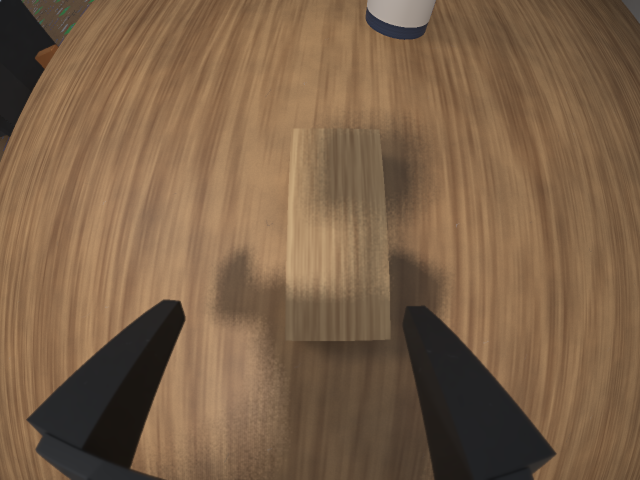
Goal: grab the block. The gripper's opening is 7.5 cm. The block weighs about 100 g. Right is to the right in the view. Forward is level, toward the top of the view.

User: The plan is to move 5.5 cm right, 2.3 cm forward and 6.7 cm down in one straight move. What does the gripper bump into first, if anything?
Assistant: The block

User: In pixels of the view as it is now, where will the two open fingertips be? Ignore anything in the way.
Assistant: (335, 270) and (460, 269)

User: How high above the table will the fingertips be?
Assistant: 1.1 cm
